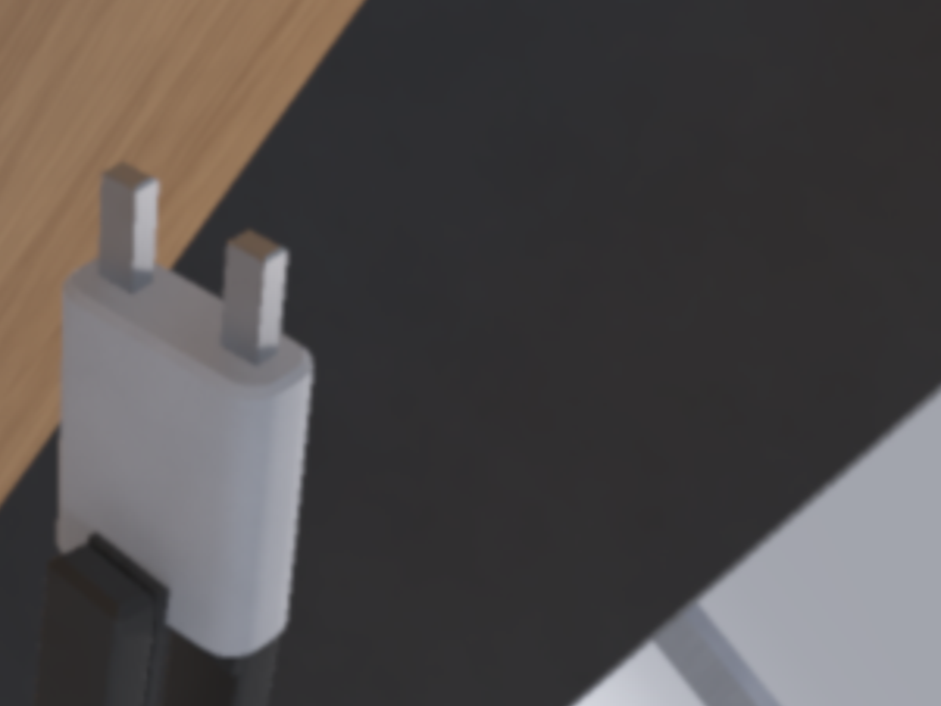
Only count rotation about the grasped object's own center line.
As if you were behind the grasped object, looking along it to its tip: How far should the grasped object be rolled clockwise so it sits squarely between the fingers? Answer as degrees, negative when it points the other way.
-5
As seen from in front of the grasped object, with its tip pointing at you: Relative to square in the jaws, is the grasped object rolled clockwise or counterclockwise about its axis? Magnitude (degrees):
Counterclockwise, 5°
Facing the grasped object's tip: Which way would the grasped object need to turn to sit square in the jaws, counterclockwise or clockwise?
Clockwise
